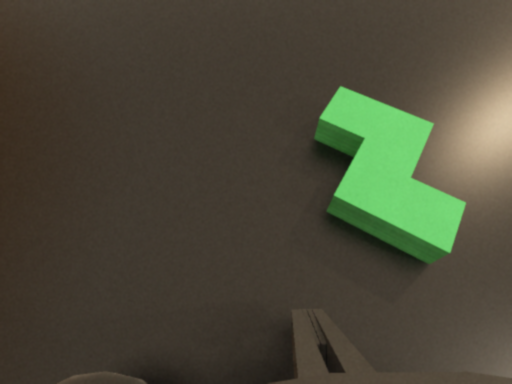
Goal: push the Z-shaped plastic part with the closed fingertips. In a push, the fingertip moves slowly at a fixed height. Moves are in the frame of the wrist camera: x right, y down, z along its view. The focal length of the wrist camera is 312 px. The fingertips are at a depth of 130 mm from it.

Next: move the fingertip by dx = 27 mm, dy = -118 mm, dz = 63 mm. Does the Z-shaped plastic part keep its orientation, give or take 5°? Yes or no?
No
